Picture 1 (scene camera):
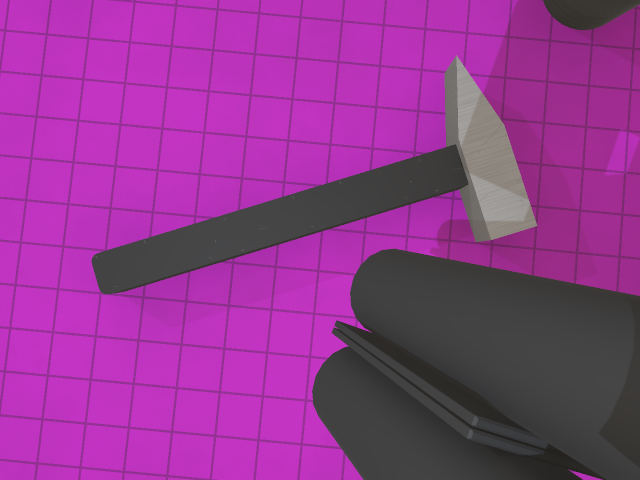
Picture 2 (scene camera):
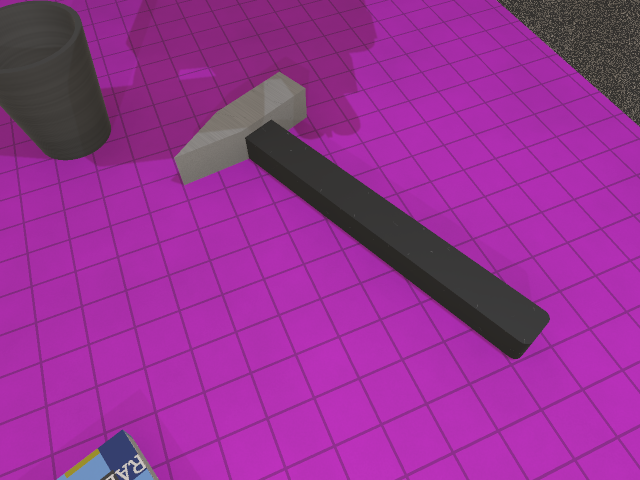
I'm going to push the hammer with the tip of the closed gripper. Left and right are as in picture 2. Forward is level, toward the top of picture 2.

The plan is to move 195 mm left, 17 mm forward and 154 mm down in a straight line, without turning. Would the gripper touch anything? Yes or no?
Yes
